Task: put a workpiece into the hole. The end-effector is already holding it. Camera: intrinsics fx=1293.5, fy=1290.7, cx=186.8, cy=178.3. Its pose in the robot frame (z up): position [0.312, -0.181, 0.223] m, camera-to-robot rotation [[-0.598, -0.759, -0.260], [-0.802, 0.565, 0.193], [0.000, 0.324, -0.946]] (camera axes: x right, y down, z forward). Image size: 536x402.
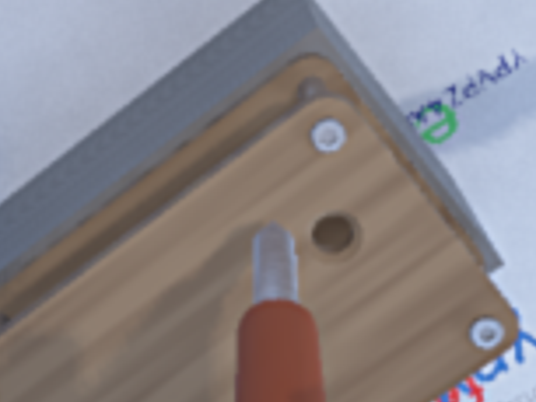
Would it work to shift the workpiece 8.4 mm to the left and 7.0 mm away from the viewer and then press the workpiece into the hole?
No. That move goes the wrong way. Tilt the workpiece's tail end 3° to the right, pivoting on its tip. Move the workpiece 8.4 mm to the right and 7.0 mm away from the viewer. Then slide it straight in.
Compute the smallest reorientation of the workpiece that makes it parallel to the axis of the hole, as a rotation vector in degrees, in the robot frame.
[2, -2, 0]
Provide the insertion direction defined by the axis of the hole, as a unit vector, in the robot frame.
[0.00, 0.00, -1.00]
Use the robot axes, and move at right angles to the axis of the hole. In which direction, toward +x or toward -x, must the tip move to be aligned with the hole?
-x
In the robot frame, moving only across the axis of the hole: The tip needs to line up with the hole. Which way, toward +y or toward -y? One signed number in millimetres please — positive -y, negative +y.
5.1
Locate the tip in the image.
[273, 223]
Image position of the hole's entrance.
[333, 237]
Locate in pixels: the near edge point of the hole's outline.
[329, 218]
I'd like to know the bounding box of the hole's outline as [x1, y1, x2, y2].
[312, 217, 354, 256]
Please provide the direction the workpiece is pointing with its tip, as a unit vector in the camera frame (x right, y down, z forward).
[0.05, -0.32, 0.95]
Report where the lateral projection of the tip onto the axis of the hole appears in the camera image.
[338, 252]
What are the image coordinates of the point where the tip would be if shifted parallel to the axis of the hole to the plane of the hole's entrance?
[270, 208]
